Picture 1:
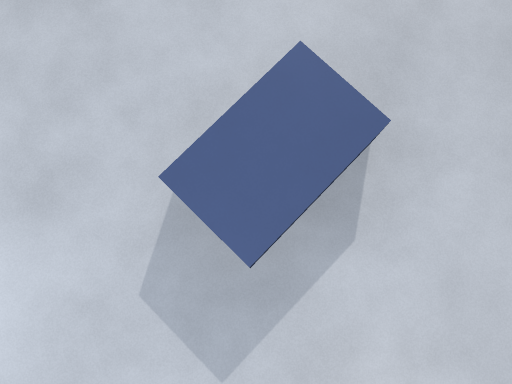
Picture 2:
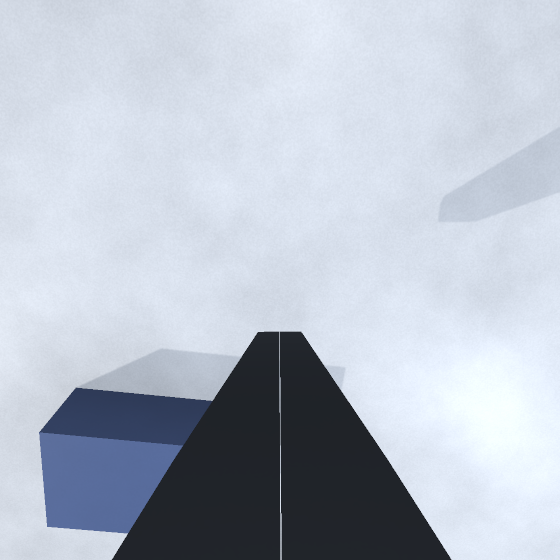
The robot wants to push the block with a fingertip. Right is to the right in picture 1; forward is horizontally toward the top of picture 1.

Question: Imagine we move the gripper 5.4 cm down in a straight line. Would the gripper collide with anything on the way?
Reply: Yes
